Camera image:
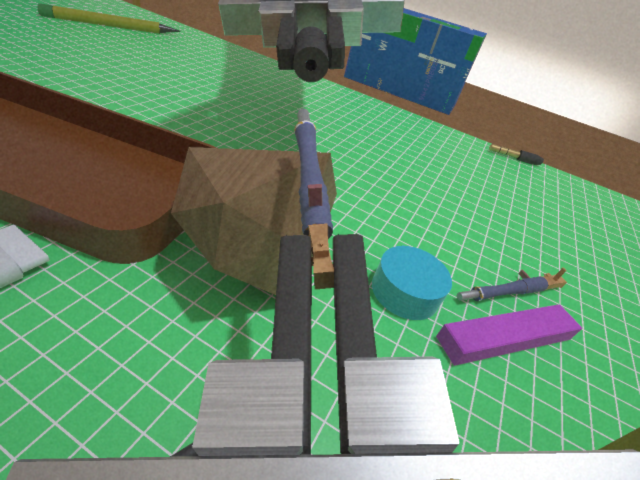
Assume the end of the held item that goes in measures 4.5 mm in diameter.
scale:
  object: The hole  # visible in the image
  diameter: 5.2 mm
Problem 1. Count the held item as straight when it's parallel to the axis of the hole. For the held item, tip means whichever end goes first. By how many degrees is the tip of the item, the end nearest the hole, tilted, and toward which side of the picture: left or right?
5° to the left

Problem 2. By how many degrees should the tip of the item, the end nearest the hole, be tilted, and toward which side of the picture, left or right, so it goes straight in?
5° to the right

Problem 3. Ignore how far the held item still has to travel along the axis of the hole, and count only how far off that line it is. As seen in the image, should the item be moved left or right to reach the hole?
Right

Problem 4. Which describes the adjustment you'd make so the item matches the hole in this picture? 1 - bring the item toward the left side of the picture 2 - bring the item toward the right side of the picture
2
